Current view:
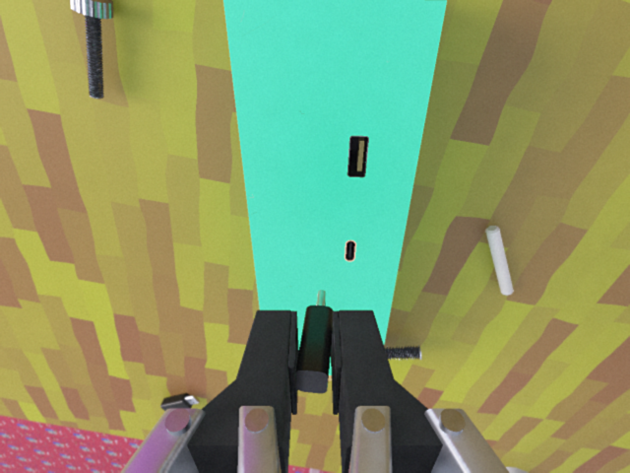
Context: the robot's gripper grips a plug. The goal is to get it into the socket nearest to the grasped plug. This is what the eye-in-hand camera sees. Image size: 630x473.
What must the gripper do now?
Swing the plug's rear end 3 degrees toward the camera, pivoting on its leading end. Move the plug 8 mm right and 2 mm toward the camera. Then guide it straight in.
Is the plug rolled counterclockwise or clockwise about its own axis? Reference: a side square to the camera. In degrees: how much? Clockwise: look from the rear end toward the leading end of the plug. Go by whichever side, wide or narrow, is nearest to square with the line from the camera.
4 degrees counterclockwise
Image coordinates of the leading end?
(322, 298)
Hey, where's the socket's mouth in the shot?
(350, 251)
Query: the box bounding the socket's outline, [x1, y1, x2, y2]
[345, 241, 355, 260]
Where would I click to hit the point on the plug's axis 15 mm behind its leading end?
(316, 339)
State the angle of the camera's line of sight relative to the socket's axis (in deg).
38
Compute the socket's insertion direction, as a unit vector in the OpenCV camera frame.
[0.09, -0.58, 0.81]
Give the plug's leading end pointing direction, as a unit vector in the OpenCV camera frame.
[0.11, -0.62, 0.77]
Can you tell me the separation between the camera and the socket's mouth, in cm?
12.9 cm
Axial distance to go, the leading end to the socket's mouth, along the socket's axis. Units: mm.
22 mm
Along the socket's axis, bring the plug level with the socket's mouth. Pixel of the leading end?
(326, 253)
